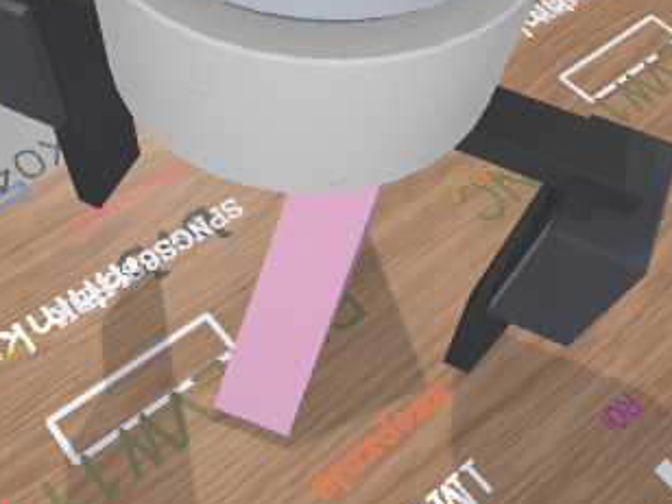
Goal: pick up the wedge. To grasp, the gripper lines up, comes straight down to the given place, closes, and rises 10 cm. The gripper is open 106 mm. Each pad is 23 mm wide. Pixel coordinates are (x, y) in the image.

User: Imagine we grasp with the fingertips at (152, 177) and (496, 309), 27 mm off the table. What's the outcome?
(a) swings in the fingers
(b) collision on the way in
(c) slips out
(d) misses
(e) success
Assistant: e
